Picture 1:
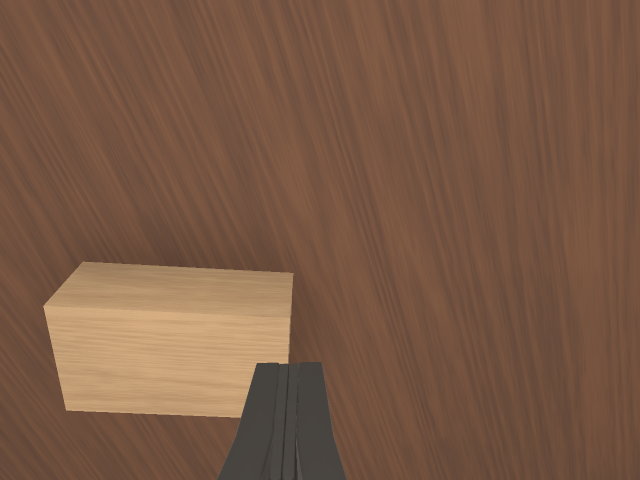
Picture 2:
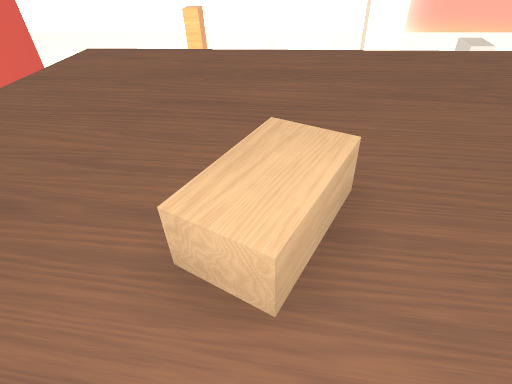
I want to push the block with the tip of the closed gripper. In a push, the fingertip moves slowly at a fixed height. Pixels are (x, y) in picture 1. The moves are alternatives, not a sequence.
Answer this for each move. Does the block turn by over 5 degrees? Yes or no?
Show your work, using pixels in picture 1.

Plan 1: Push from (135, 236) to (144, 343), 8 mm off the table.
Center of mass: (182, 339)
Looking along the push, its line passes 25 mm right of the center of mass.
Pushing on the right turns it counterclockwise.
Answer: Yes

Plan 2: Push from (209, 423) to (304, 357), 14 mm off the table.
Center of mass: (182, 339)
Looking along the push, its line passes 55 mm right of the center of mass.
Pushing on the right turns it counterclockwise.
Answer: Yes

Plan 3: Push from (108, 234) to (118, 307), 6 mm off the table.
Center of mass: (182, 339)
Looking along the push, its line passes 38 mm right of the center of mass.
Pushing on the right turns it counterclockwise.
Answer: Yes
